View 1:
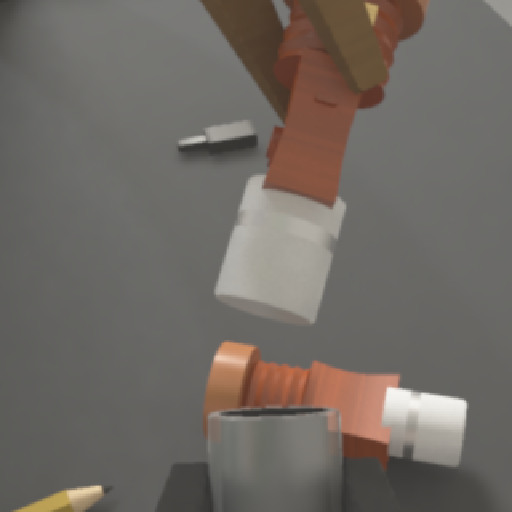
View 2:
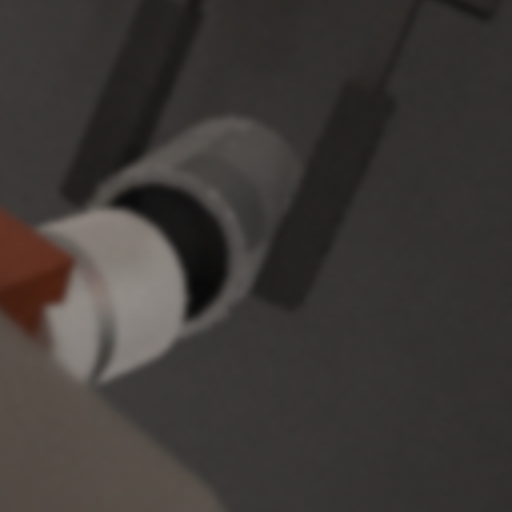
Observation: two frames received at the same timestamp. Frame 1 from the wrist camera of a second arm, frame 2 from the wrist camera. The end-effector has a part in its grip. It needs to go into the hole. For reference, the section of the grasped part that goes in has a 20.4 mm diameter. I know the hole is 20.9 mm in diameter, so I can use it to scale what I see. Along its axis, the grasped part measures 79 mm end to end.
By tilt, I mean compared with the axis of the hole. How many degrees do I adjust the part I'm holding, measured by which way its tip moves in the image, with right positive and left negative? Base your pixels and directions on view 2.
-19°

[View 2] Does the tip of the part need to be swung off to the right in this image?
No.

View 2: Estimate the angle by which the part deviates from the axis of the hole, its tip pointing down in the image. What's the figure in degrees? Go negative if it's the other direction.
0

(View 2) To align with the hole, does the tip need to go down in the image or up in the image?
Down

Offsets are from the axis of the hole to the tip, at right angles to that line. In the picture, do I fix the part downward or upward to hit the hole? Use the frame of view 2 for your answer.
Fix it downward in the picture.
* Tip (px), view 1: (263, 310)
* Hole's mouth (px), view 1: (273, 411)
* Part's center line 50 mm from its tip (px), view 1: (329, 81)
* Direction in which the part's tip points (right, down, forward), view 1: [-0.27, 0.93, -0.24]
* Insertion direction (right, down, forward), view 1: [0.04, 0.99, -0.14]
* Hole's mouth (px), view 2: (158, 255)
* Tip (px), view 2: (124, 285)
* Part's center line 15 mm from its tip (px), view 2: (44, 314)
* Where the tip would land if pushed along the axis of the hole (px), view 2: (172, 244)
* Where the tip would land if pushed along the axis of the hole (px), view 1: (267, 413)

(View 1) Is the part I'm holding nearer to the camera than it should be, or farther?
It's nearer than it should be.

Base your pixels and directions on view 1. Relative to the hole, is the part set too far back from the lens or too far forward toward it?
Too far forward toward the lens, 2.6 mm.
